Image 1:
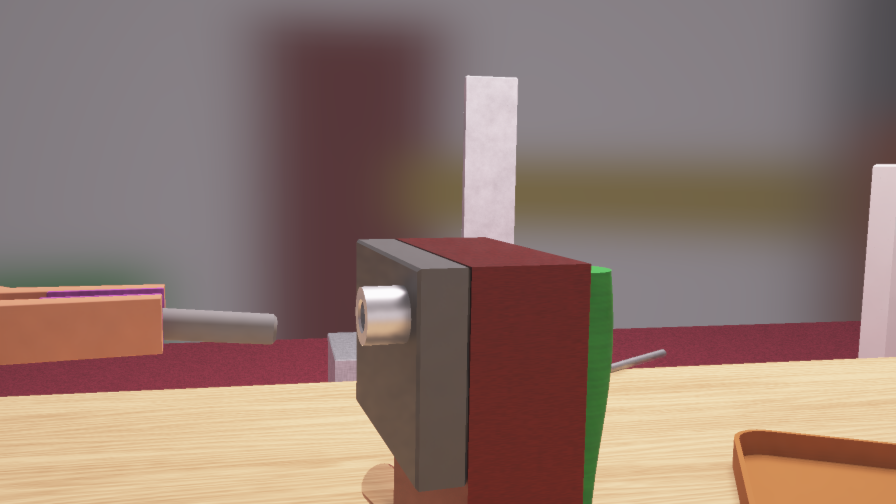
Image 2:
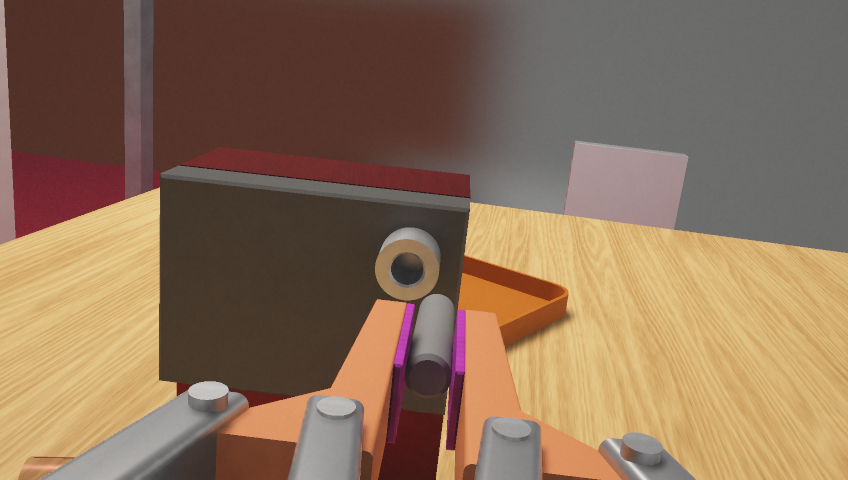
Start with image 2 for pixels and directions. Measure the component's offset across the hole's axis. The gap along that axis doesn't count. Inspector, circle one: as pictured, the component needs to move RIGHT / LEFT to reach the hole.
Left

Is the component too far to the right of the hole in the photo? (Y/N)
Y

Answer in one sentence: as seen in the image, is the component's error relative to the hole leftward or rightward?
Its error is rightward.

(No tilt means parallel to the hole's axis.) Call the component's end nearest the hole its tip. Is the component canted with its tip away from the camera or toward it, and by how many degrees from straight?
Tip away from the camera, 5.7°
